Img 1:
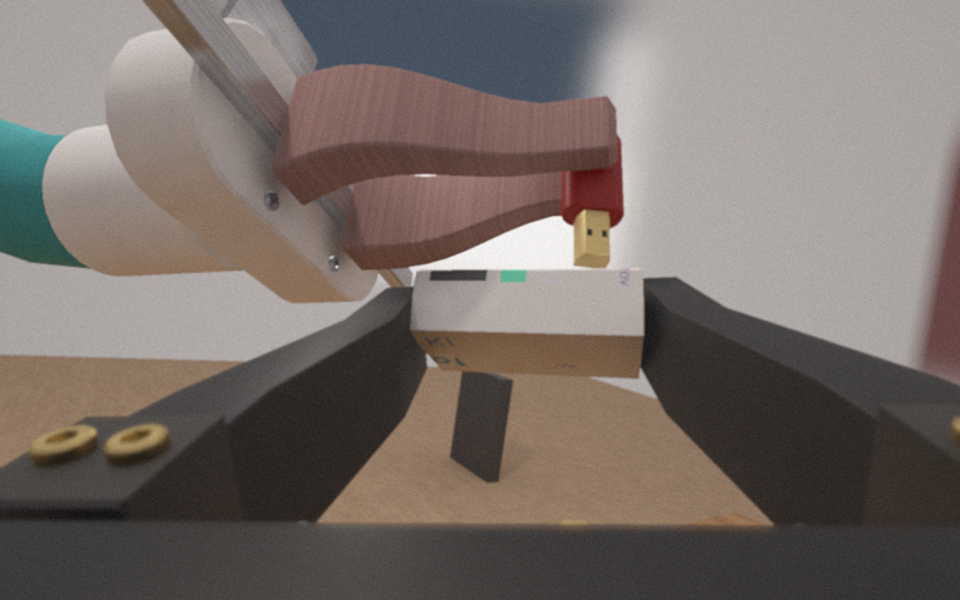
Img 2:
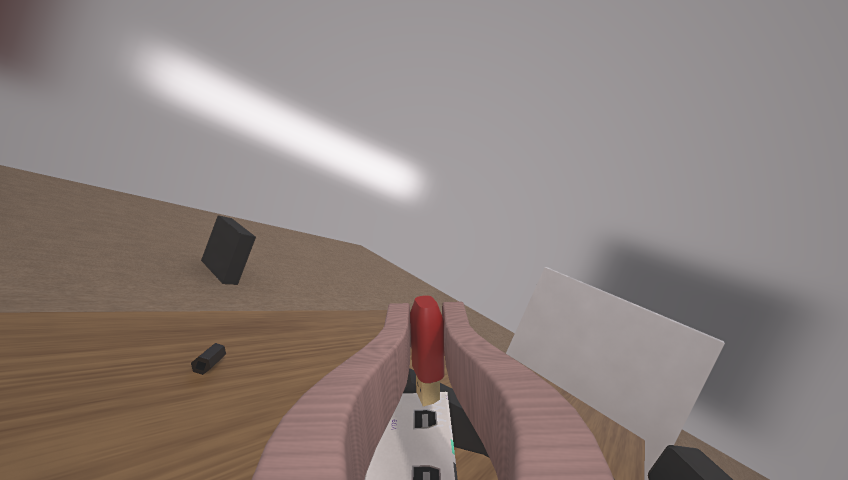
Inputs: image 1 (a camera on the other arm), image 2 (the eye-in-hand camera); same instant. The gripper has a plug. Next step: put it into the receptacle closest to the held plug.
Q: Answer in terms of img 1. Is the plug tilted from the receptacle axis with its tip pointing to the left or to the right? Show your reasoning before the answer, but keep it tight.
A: Tip at (593, 261)
20 mm back along its center line: (592, 191)
If it were straight, that would be at (595, 191)
The difference has a component of 3.3 px to the left
At about 4.07 px/mm, that's 3.3 / 4.07 = 0.8 mm
Its tail end leans asin(0.8 / 20) = 2° that way, so its tip points to the right
Answer: right
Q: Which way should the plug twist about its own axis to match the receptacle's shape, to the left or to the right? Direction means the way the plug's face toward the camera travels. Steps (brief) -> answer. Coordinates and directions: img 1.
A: Across its tip, its midline runs from (576, 259) to (609, 263)
Matched to the receptacle, that would run from (575, 262) to (610, 260)
So it's rolled about 18° to the right
Answer: left
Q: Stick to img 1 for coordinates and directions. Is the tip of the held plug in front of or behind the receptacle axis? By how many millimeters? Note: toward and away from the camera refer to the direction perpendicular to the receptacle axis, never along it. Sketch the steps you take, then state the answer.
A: Img 1: tip at (593, 261), receptacle at (573, 286)
Img 2: tip at (428, 397), receptacle at (425, 418)
Let g be the gap along the axis, d the offset away from img 1's camera, and s the offset to the right in img 1
s ≈ 4.2 mm
In img 1 it looks 6.0 mm out along the axis: 0.89 g - 0.45 d + 0.01 s = 6.0
In img 2 it looks 1.8 mm across the axis (right is positive): -1.0 d - 0.05 s = 1.8
Solving: g = 5.7 mm, d = -2.0 mm
Answer: in front, 2.0 mm
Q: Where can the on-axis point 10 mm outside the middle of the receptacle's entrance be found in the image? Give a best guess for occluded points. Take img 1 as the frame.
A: (575, 249)
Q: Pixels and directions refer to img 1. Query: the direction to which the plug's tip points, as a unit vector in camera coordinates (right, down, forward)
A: [-0.08, 0.91, -0.40]
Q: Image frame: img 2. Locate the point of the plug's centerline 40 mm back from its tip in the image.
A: (426, 302)
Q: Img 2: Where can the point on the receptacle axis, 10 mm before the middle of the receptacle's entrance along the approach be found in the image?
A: (423, 395)
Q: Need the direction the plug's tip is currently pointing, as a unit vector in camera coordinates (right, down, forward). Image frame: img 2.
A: [0.03, 0.96, 0.27]
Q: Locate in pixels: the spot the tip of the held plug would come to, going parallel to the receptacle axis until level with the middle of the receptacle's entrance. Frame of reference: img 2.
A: (429, 410)
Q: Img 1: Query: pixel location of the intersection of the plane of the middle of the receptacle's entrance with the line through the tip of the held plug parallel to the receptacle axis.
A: (592, 282)
